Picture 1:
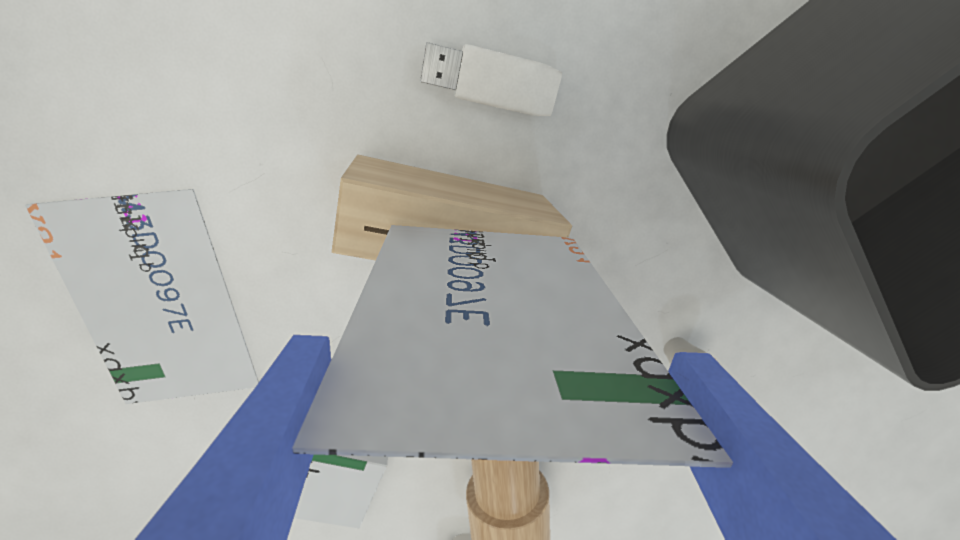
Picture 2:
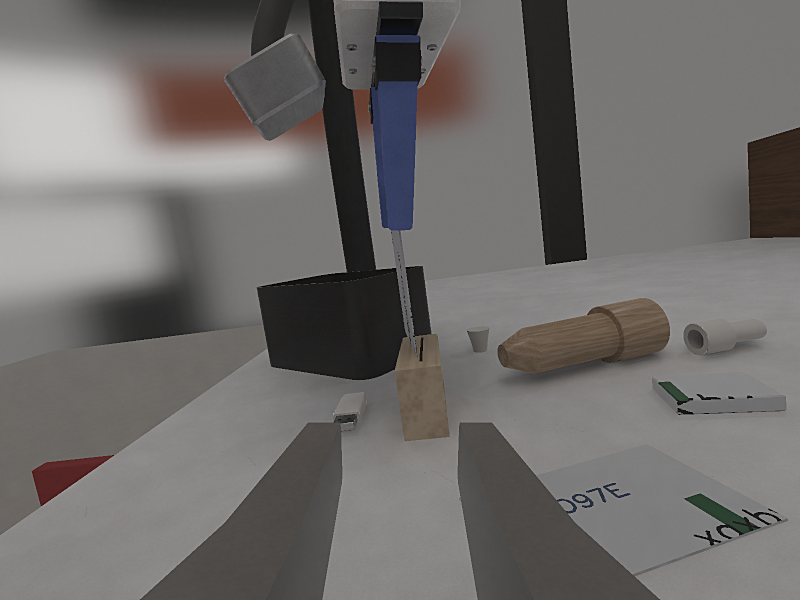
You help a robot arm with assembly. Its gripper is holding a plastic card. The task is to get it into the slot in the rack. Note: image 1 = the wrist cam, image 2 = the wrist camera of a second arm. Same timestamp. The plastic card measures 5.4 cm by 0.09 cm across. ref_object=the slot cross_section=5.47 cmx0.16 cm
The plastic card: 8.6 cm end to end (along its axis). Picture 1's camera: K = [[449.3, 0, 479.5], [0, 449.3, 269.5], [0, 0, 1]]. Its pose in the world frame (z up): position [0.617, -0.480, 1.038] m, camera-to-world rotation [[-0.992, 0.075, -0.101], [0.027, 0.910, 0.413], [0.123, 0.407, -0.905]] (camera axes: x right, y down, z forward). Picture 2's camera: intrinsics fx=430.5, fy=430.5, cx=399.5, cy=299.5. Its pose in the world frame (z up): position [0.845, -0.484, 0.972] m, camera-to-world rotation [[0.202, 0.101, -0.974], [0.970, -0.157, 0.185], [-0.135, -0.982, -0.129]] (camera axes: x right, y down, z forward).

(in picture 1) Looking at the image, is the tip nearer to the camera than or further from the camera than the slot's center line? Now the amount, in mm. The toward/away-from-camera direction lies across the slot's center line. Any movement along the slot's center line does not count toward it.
2.1 mm nearer
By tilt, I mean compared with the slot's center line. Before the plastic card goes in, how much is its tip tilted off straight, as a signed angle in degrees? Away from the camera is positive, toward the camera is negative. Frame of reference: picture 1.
+2.1°
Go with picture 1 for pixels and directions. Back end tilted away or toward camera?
toward
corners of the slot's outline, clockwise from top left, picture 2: [420, 337], [423, 337], [422, 360], [419, 361]
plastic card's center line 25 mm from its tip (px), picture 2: [405, 301]
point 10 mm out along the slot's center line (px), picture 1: [458, 257]
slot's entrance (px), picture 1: [455, 245]
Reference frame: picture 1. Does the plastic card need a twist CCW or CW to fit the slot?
It needs an 8.7° twist CW.
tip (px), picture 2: [410, 342]
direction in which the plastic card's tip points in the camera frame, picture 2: [0.14, 0.97, 0.21]
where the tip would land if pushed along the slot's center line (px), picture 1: [482, 230]
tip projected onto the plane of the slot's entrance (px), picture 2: [411, 346]
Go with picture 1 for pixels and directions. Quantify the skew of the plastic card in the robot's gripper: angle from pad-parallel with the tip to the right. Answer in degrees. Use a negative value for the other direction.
0.7
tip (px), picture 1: [483, 232]
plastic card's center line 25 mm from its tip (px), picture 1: [488, 265]
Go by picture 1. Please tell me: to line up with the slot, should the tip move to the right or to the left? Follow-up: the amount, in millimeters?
9.1 mm left
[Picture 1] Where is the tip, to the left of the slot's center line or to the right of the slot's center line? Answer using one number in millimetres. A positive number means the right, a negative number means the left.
9.1
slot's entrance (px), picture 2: [421, 348]
